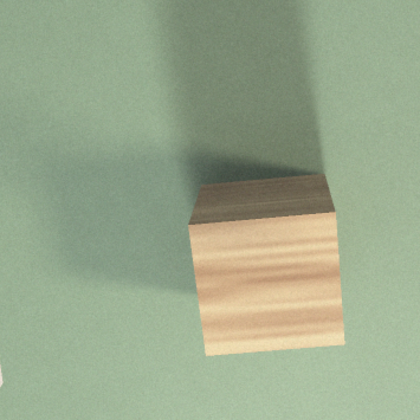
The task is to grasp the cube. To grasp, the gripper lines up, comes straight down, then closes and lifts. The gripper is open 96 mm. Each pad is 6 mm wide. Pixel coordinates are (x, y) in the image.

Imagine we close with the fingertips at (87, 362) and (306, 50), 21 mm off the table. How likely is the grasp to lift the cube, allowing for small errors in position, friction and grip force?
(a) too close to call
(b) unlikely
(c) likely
b
